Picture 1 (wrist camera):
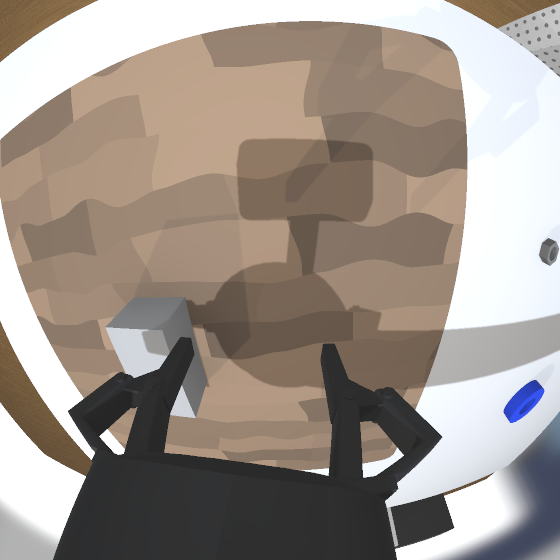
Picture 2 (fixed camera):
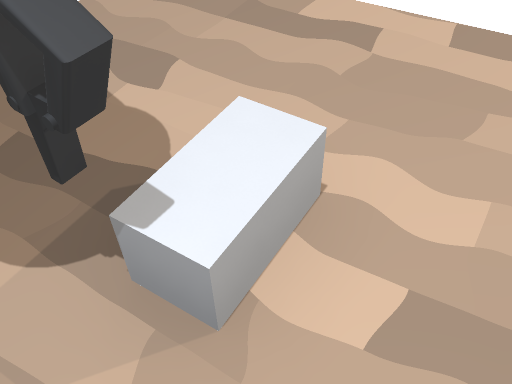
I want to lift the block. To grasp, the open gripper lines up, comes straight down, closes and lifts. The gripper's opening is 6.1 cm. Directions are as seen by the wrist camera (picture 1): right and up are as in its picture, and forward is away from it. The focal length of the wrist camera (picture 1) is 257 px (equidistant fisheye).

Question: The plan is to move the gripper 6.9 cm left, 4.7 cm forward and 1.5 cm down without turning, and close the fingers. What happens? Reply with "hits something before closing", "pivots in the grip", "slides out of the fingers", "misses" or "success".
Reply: success

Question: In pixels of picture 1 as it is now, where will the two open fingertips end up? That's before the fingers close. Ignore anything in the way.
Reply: (129, 343) and (206, 353)

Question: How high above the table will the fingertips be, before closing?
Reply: 1.1 cm
